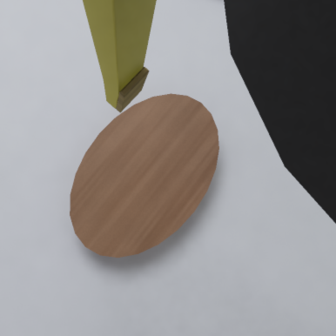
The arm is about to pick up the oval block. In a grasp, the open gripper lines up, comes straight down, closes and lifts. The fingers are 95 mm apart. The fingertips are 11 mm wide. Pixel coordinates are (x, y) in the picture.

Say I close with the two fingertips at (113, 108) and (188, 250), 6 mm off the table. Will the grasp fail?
No.
